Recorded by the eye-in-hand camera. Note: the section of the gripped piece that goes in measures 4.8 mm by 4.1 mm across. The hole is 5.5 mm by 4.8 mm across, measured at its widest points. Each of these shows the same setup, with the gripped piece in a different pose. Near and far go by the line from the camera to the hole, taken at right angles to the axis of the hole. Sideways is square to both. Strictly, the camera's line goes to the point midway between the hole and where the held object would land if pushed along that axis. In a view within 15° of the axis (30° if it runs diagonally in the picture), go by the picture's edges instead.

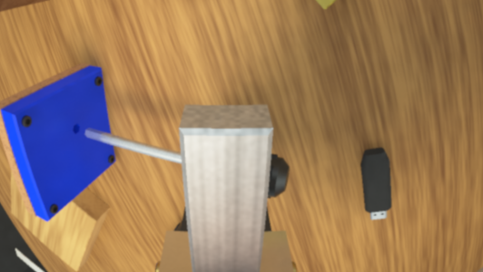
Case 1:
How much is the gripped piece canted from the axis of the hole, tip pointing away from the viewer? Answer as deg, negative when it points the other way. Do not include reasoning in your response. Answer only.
0

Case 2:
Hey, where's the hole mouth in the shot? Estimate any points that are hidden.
(76, 128)

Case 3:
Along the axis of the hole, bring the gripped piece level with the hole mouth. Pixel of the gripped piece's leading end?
(76, 128)

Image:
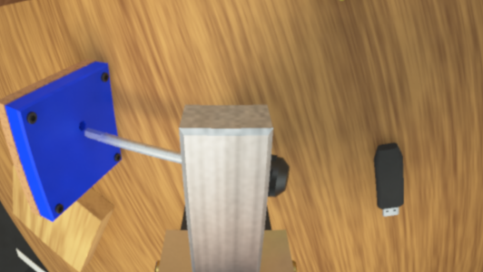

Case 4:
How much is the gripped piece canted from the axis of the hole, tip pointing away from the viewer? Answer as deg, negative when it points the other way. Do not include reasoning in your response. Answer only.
0

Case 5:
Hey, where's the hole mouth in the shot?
(82, 125)

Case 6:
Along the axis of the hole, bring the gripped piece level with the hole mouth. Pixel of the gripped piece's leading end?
(83, 131)

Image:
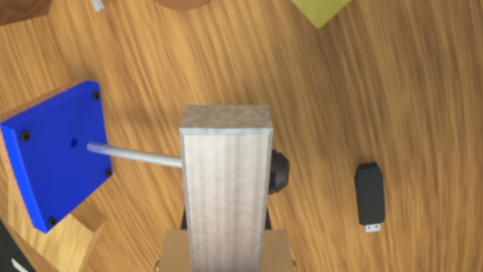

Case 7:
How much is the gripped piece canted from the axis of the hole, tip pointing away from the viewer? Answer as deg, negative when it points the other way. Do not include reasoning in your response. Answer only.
+3

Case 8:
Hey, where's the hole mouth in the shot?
(74, 142)

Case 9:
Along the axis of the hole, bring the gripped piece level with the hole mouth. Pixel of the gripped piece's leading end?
(76, 141)

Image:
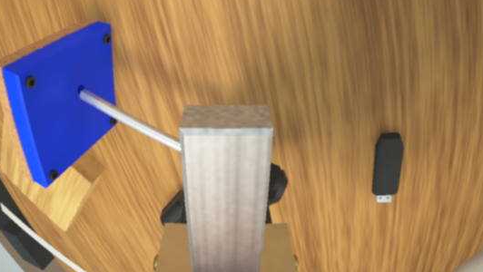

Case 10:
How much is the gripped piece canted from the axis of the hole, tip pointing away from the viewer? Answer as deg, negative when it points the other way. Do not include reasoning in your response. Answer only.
-7

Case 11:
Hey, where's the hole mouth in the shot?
(81, 89)

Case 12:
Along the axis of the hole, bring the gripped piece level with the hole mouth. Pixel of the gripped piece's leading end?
(75, 91)
